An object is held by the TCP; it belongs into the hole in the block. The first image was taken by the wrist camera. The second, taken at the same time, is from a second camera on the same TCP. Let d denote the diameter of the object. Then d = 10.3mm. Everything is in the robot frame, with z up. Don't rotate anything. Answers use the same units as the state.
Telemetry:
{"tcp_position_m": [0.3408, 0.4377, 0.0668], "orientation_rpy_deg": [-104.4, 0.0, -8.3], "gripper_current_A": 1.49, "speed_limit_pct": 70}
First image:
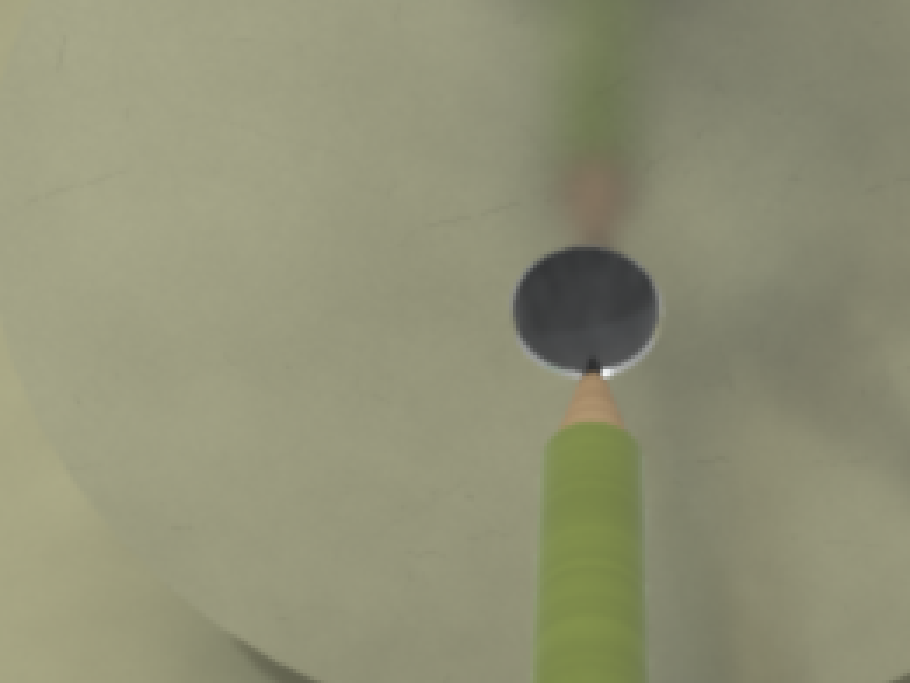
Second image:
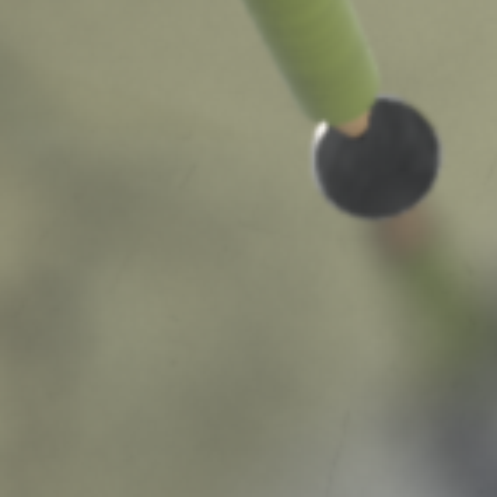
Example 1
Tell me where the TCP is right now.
[0.3408, 0.4377, 0.0668]
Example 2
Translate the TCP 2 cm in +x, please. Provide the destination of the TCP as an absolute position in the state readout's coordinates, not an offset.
[0.3608, 0.4377, 0.0668]
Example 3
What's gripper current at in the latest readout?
1.49 A
